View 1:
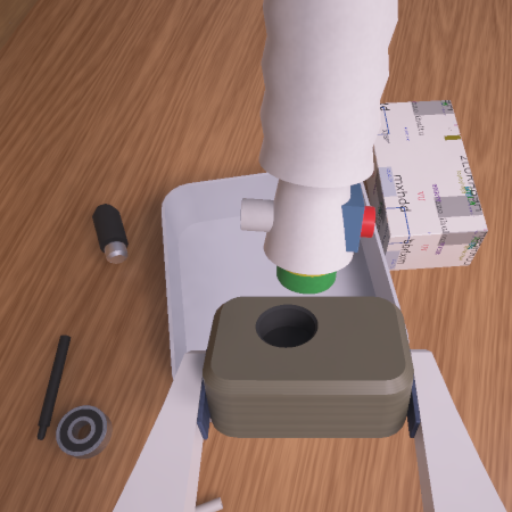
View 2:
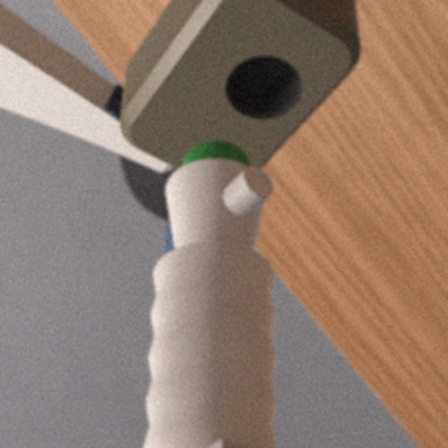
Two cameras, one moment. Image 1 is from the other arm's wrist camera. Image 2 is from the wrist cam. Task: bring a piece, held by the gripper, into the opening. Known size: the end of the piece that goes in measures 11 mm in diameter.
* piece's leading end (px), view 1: (305, 276)
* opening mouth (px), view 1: (286, 325)
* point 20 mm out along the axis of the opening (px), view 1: (284, 249)
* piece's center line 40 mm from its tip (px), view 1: (327, 44)
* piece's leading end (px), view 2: (216, 163)
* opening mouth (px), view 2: (264, 88)
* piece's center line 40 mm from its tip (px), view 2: (212, 379)
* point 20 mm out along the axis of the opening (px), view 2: (265, 170)
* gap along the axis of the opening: 19 mm
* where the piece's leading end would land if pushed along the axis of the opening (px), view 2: (218, 87)
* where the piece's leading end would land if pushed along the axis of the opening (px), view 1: (306, 347)
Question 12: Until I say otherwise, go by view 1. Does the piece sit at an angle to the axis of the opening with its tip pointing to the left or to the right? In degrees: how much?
left, 5°
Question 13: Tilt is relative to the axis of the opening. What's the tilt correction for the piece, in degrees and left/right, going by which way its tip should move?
5° right
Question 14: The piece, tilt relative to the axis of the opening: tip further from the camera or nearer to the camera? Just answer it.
nearer
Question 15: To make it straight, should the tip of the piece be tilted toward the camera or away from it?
The tip should be tilted 3° away from the camera.
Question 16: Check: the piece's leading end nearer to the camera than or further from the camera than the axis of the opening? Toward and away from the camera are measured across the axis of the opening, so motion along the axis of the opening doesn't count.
nearer
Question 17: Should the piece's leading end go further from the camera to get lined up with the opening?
yes
